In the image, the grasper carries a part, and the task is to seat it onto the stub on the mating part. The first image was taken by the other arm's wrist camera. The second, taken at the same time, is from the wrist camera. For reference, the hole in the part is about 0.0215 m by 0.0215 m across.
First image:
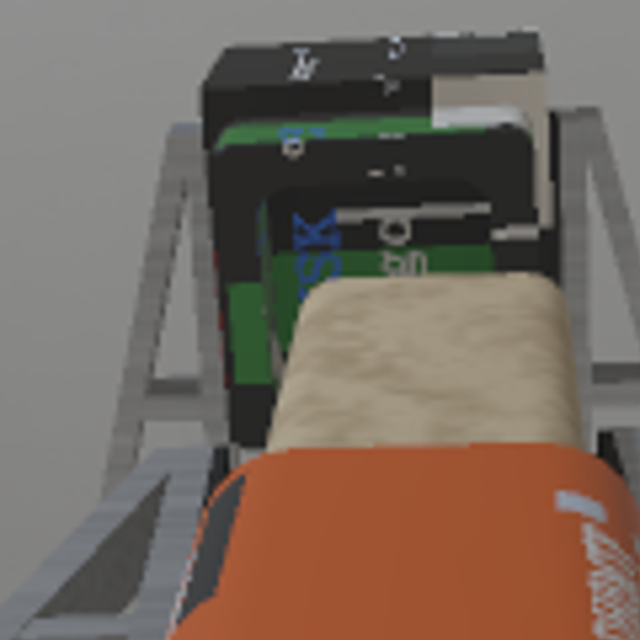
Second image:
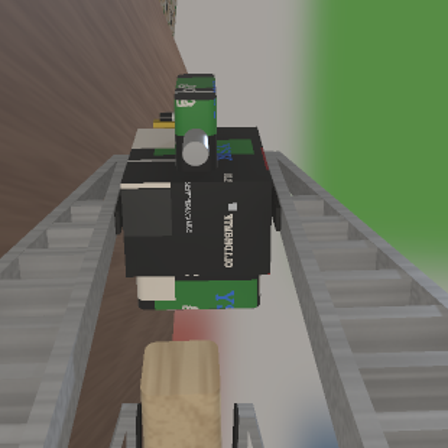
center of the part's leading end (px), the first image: (379, 295)
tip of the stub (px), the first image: (437, 402)
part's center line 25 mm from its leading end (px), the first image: (388, 227)
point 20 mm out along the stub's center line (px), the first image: (441, 322)
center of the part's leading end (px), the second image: (199, 274)
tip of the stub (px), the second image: (181, 366)
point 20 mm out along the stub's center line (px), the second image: (178, 303)
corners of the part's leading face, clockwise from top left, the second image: (148, 246), (251, 244), (261, 309), (137, 311)
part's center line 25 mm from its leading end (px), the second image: (197, 188)
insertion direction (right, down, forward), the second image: [0.02, 0.97, 0.26]
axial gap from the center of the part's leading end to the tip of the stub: 28.4 mm
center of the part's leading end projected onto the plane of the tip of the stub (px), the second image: (202, 365)
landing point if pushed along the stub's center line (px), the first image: (363, 404)
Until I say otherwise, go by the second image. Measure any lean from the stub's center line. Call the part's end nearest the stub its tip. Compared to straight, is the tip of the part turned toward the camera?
No
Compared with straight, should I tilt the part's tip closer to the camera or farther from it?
Closer to the camera.
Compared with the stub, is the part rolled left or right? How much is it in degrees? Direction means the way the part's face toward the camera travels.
1 degree left
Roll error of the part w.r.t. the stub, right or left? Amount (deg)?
1 degree left
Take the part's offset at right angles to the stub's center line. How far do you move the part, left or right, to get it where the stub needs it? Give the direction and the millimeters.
5.9 mm left
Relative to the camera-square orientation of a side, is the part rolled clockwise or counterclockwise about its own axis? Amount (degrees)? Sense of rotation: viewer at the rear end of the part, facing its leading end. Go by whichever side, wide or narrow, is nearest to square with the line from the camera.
1 degree clockwise
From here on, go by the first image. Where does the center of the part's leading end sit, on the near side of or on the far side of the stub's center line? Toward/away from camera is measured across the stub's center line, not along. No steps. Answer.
far side
